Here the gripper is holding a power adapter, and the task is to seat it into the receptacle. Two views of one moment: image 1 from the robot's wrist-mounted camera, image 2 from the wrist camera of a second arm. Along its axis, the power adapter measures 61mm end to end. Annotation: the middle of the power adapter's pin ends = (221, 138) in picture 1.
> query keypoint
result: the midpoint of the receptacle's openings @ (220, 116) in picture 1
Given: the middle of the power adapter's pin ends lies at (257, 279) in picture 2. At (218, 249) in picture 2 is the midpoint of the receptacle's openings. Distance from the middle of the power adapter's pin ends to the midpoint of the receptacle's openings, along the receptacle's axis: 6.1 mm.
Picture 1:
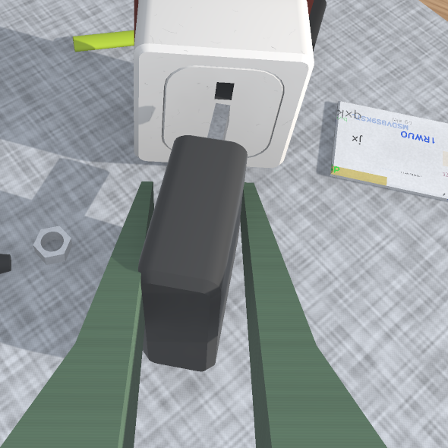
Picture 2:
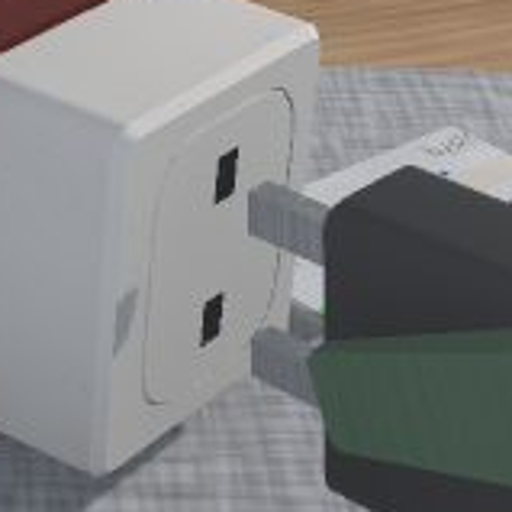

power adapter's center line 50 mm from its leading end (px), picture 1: (186, 289)
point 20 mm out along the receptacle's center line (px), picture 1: (220, 173)
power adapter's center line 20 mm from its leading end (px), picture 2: (369, 330)
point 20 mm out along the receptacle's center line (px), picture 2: (345, 301)
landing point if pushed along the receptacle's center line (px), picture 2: (219, 263)
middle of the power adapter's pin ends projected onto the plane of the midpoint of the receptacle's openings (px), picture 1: (221, 121)
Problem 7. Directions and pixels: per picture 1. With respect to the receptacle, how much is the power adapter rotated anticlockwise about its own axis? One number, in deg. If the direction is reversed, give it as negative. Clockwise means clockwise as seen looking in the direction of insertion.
4
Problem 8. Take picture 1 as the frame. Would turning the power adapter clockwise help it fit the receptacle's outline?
Yes.
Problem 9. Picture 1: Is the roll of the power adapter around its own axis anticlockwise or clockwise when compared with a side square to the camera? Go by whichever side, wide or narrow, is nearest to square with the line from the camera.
anticlockwise
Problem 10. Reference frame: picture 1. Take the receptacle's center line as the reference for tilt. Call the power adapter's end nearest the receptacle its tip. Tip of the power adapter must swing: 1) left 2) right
1
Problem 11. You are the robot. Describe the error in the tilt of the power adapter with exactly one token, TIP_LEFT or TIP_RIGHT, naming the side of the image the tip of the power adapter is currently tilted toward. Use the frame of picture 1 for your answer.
TIP_RIGHT
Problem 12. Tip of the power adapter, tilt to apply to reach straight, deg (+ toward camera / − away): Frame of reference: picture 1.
6°
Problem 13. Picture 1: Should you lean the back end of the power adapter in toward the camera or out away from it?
away
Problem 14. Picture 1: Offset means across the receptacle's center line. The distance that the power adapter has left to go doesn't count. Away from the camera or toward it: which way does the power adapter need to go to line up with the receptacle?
toward
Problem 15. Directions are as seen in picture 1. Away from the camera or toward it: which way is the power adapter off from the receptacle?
away
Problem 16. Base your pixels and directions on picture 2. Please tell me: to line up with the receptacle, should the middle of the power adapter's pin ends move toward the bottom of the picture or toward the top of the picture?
up
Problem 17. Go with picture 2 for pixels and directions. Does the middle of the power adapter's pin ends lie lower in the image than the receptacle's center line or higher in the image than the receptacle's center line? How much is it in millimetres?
lower, 1.8 mm
